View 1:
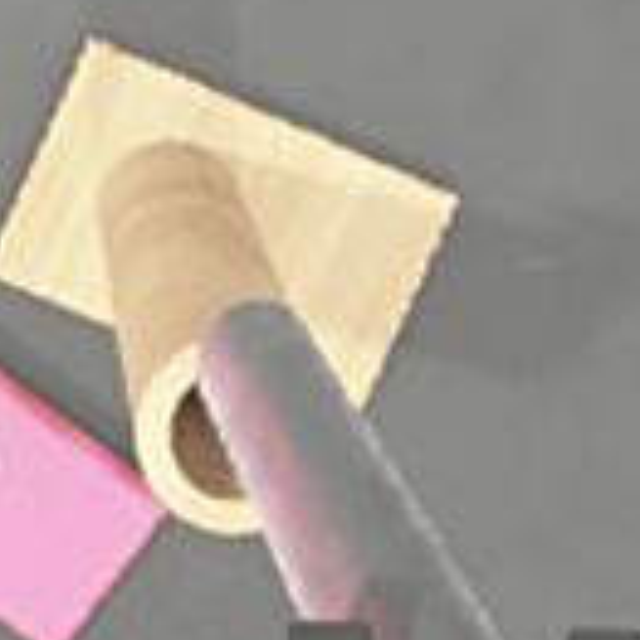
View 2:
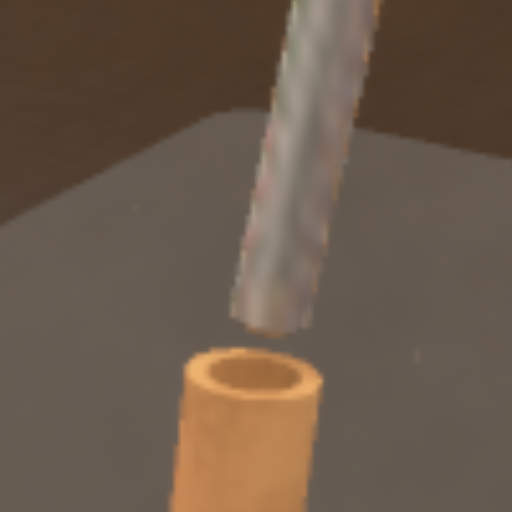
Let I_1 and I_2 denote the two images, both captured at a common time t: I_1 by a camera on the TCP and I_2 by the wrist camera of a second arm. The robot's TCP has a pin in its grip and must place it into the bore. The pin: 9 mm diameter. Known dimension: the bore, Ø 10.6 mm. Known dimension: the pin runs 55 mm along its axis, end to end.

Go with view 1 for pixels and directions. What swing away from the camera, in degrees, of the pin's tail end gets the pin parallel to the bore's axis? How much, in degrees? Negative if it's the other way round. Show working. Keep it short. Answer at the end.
If it were straight, the pin would be seen about 24° from end-on
It's seen about 27° from end-on
Its tail end leans 27 - 24 = 3° away from the camera, so its tip points towards the camera
So: -3
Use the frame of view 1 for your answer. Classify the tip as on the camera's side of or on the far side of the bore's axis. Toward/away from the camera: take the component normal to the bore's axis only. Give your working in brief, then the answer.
View 1: tip at (252, 354), bore at (238, 433)
View 2: tip at (267, 324), bore at (253, 374)
Let g be the gap along the axis, d the offset away from view 1's camera, and s the offset to the right in view 1
s ≈ 2.9 mm
In view 1 it looks -4.8 mm out along the axis: 0.43 g + 0.9 d - 0.02 s = -4.8
In view 2 it looks 5.7 mm out along the axis: 0.93 g - 0.35 d + 0.1 s = 5.7
Solving: g = 3.2 mm, d = -6.8 mm
So: Camera's side
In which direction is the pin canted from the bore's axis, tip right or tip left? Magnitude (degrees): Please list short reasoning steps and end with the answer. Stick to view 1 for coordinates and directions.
Tip at (252, 354)
30 mm back along its center line: (373, 584)
If it were straight, that would be at (329, 567)
The difference has a component of 36.7 px right
At about 17.61 px/mm, that's 36.7 / 17.61 = 2.1 mm
Its tail end leans asin(2.1 / 30) = 4° that way, so its tip points left
So: Left, 4°
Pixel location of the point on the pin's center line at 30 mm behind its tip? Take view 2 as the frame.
(323, 61)
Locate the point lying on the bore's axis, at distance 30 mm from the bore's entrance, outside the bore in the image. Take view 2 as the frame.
(286, 104)
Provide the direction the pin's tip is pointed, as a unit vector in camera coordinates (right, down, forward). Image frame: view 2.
[-0.13, 0.82, 0.56]
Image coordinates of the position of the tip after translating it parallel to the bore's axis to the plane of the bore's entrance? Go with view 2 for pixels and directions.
(264, 351)
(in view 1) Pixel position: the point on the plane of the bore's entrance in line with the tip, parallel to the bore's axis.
(246, 336)
